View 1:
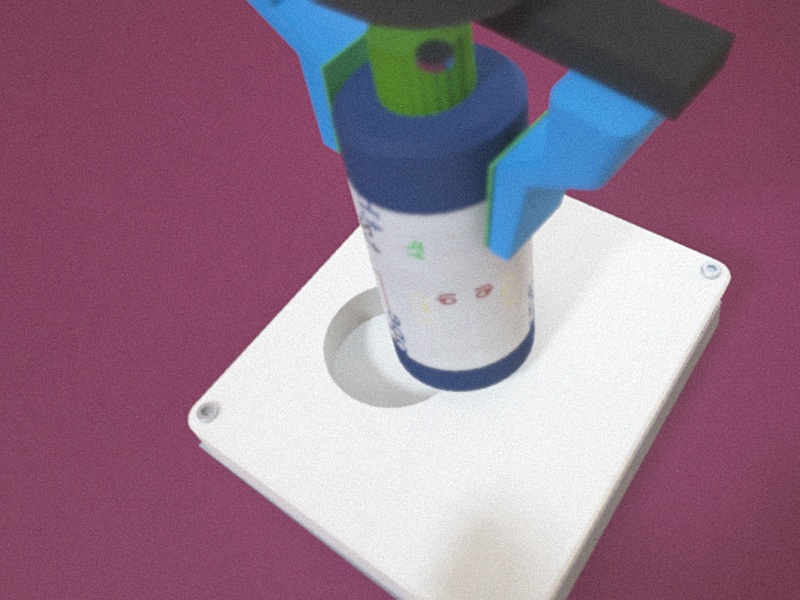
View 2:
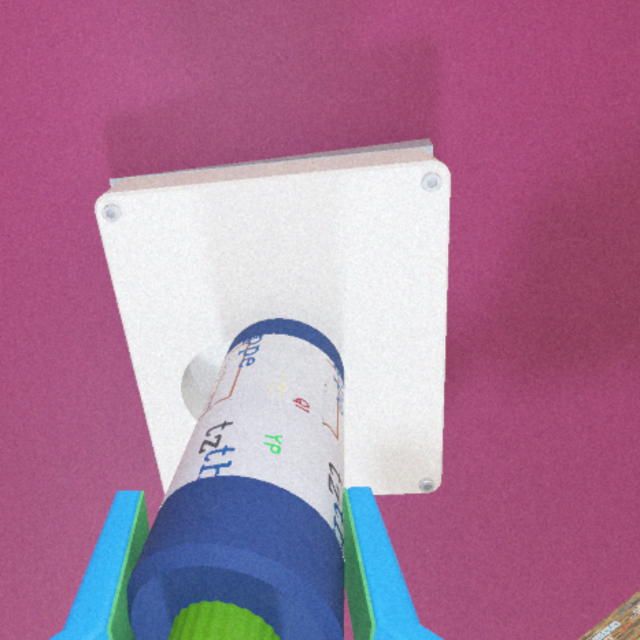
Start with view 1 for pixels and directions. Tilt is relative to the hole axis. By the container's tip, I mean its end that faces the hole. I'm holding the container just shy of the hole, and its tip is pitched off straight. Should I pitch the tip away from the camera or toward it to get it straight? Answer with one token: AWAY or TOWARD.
AWAY

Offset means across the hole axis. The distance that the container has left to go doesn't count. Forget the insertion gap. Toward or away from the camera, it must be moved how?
Away from the camera

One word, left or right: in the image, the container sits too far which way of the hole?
right

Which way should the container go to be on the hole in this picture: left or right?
left

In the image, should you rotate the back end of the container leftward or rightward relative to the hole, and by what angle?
Rightward, 3°

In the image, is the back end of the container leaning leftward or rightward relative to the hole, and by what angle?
Leftward, 3°

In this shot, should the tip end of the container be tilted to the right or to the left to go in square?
It should be tilted to the left.
